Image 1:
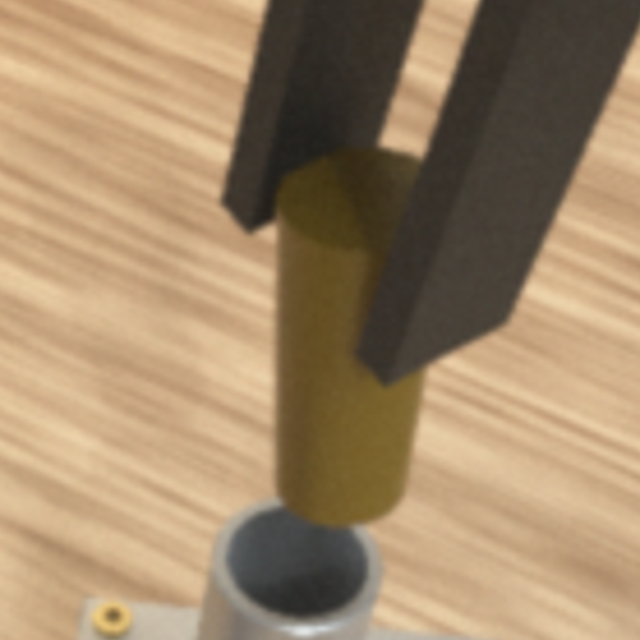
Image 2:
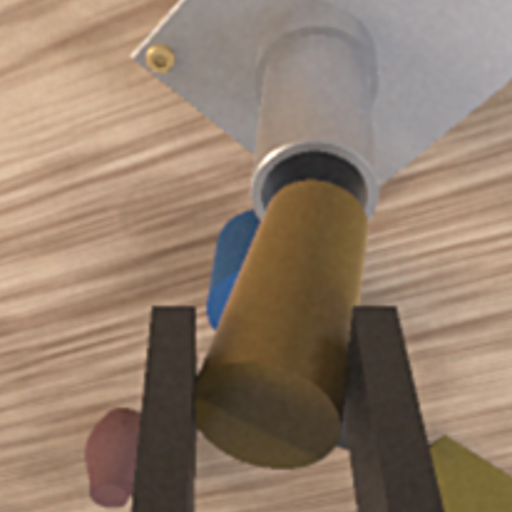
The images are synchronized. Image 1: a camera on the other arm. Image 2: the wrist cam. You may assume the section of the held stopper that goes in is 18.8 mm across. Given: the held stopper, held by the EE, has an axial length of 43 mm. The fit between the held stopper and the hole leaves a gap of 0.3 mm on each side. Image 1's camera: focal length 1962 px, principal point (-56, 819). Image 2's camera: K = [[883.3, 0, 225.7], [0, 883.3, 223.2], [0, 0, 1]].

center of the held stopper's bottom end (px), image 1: (340, 480)
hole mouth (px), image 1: (297, 561)
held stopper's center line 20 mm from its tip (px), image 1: (351, 358)
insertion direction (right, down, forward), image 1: [0.01, 0.51, 0.86]
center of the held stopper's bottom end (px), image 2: (316, 224)
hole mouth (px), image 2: (314, 196)
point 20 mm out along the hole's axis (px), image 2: (312, 265)
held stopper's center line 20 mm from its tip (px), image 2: (295, 302)
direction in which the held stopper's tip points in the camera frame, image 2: [0.24, -0.58, 0.78]
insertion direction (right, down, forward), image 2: [0.09, -0.59, 0.80]
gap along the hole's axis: 14.2 mm
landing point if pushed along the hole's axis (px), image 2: (317, 177)
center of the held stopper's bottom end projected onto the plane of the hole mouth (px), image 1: (322, 549)

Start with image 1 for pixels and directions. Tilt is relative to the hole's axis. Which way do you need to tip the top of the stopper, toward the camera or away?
toward

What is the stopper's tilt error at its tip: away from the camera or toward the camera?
The tip is off by 6° toward the camera.

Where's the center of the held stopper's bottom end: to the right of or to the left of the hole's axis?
right

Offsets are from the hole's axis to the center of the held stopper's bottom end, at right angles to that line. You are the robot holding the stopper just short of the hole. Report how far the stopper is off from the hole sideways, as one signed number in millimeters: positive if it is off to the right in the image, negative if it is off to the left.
+3.0 mm

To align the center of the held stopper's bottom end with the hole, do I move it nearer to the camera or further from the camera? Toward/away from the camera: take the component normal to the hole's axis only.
nearer

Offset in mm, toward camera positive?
-2.9 mm

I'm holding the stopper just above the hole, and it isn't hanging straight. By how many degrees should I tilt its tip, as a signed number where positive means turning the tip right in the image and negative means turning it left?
-7°

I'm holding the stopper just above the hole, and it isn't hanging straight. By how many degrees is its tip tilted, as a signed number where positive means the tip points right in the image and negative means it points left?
7°

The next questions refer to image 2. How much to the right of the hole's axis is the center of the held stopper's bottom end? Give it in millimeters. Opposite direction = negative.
0.5
